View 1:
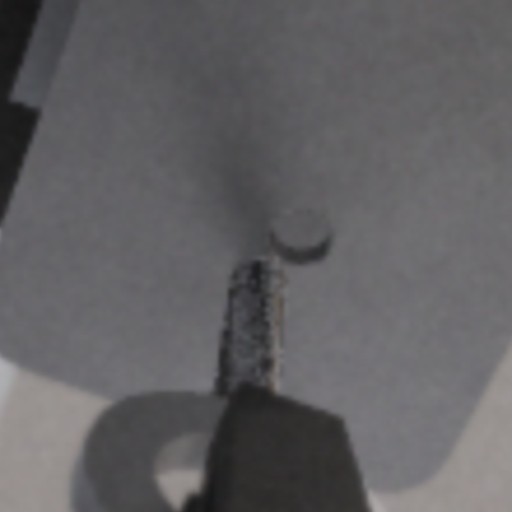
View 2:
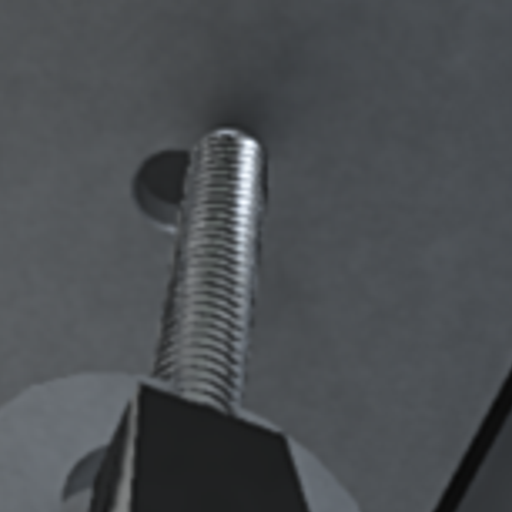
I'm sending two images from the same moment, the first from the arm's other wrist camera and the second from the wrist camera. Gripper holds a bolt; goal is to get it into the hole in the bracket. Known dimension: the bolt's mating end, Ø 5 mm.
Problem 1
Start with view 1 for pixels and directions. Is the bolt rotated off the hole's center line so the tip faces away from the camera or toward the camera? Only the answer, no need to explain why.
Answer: away
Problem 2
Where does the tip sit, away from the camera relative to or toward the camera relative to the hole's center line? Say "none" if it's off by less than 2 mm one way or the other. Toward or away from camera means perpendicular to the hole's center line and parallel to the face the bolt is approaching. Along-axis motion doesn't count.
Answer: away
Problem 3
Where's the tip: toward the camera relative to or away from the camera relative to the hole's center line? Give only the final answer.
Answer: away
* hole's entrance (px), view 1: (299, 238)
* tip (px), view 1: (259, 279)
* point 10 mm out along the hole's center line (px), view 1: (292, 296)
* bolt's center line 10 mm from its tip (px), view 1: (252, 333)
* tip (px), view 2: (230, 163)
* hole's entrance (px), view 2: (177, 191)
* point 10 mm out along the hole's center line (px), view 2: (164, 273)
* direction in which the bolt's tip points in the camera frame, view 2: [0.05, -0.46, 0.89]
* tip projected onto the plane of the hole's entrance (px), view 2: (231, 148)
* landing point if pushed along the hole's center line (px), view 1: (261, 268)
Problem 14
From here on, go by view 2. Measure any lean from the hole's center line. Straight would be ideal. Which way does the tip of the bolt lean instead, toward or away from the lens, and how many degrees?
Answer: Toward the lens, 4°
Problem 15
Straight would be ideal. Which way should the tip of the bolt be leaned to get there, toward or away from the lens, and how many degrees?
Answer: Away from the lens, 4°
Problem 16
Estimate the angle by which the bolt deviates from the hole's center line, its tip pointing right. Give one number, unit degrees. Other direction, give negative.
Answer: 1
